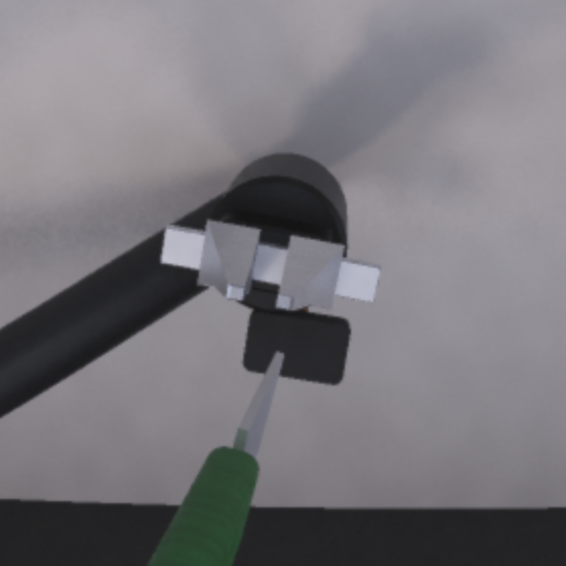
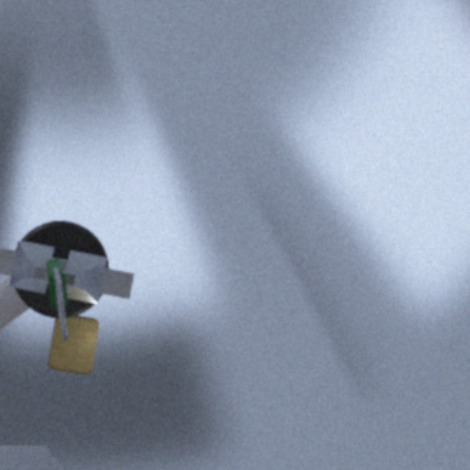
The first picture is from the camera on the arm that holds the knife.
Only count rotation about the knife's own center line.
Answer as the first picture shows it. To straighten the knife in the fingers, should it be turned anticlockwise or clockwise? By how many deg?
anticlockwise, 17°

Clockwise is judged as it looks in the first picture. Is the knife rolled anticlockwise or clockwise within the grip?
clockwise

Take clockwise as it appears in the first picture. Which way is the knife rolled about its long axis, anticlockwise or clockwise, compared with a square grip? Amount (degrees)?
clockwise, 17°

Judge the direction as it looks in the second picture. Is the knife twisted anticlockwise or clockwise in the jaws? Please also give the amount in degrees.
anticlockwise, 17°
